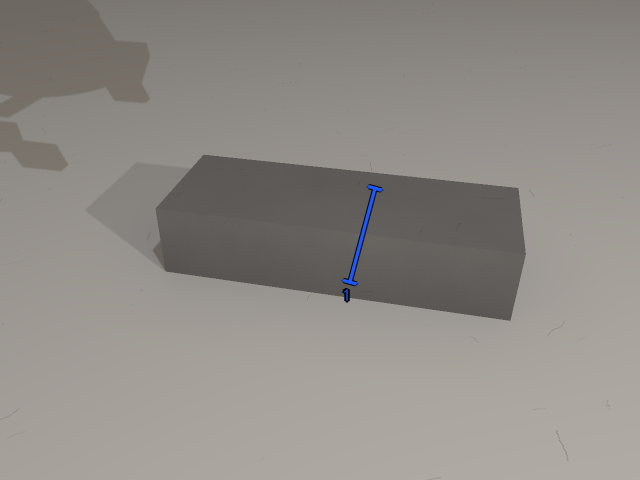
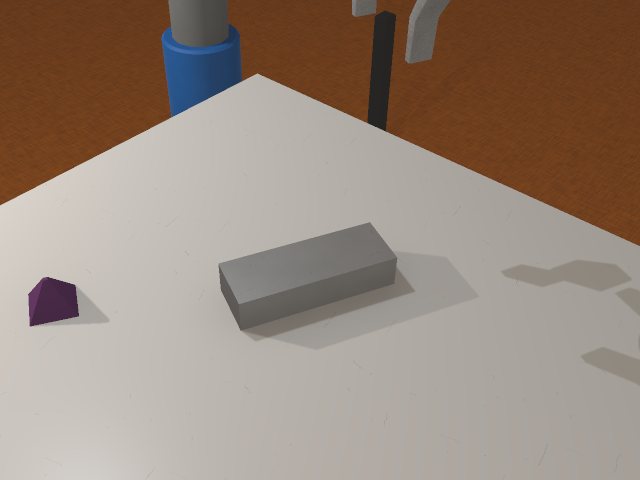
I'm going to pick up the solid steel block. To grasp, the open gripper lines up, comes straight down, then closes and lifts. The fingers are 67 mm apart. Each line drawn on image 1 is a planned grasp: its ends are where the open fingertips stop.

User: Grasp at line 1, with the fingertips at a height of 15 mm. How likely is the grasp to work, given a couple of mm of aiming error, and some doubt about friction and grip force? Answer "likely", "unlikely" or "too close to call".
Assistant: likely
